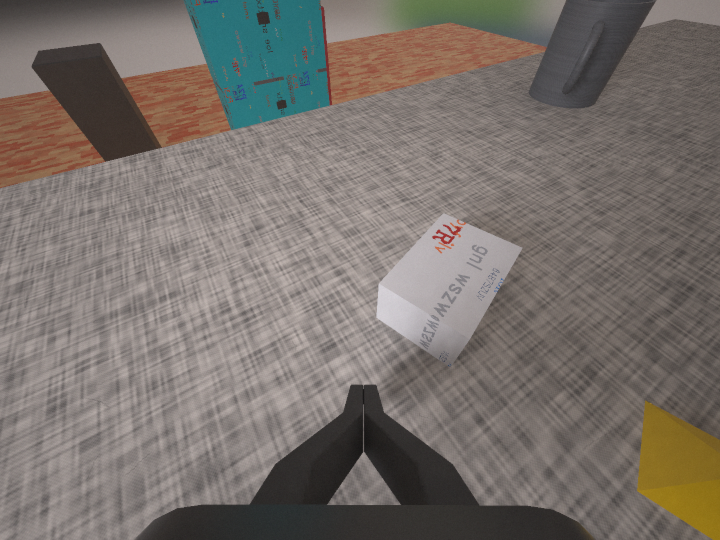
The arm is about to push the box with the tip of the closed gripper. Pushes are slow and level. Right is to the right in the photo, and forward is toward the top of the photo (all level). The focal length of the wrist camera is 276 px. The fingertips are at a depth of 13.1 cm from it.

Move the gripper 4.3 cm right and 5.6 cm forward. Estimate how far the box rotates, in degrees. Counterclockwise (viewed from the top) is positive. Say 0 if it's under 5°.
0

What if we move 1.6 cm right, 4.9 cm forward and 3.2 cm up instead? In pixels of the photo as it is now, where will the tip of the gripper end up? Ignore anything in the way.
[395, 278]

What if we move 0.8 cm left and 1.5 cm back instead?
[345, 438]

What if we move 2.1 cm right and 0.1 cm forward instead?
[406, 399]
